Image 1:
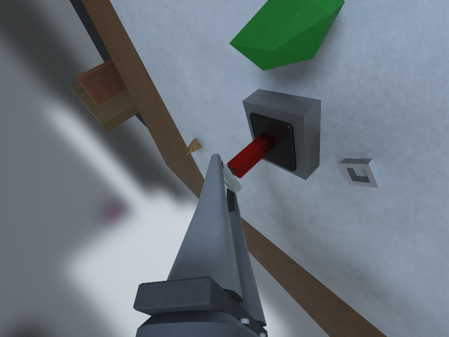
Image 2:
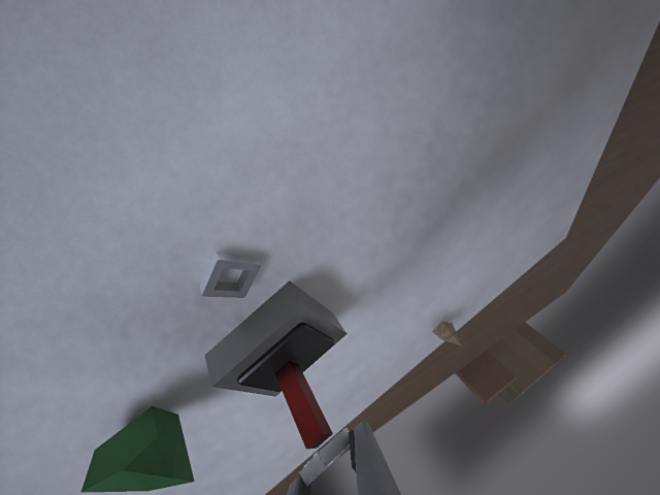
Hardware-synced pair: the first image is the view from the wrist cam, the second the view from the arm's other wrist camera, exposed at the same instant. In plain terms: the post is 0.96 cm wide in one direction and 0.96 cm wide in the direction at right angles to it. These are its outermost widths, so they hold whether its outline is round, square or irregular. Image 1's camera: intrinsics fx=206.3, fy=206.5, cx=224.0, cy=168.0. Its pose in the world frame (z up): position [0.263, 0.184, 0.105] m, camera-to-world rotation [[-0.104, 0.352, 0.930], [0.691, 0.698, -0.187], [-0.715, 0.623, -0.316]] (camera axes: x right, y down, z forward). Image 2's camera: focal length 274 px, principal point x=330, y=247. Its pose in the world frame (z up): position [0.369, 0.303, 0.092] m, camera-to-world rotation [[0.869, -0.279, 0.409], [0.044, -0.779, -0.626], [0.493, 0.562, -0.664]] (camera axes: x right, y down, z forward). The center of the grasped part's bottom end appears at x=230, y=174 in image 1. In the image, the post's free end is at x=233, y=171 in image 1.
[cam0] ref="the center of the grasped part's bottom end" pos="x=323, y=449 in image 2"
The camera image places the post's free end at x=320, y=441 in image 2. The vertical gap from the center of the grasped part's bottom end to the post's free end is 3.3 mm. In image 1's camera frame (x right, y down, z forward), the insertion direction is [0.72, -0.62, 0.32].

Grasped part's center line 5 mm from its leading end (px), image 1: x=224, y=179
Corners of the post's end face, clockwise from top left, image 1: x=226, y=163, x=236, y=169, x=240, y=178, x=230, y=173
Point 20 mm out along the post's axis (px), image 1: x=211, y=190
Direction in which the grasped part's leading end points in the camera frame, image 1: [0.80, -0.58, 0.15]
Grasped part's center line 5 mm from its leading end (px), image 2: x=330, y=461
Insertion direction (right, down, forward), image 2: [-0.49, -0.56, 0.66]
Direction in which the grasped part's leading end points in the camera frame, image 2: [-0.60, -0.60, 0.52]
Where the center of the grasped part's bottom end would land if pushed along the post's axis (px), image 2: x=319, y=441
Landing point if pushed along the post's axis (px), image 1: x=234, y=171
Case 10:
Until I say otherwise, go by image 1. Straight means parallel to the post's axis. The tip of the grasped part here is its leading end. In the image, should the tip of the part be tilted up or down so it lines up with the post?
up
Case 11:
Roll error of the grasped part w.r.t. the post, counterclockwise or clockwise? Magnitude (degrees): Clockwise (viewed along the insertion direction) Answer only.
32° counterclockwise
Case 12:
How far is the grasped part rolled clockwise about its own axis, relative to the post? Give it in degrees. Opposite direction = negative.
-32
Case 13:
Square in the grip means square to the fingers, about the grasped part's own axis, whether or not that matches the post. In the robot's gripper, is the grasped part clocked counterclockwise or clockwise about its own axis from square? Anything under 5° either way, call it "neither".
Counterclockwise
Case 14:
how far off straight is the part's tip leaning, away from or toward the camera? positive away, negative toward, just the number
-9°
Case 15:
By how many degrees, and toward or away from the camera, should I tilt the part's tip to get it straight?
9 degrees, away from the camera.
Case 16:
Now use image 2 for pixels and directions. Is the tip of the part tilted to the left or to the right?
The tip is tilted to the left.
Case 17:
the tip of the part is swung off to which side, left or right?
left
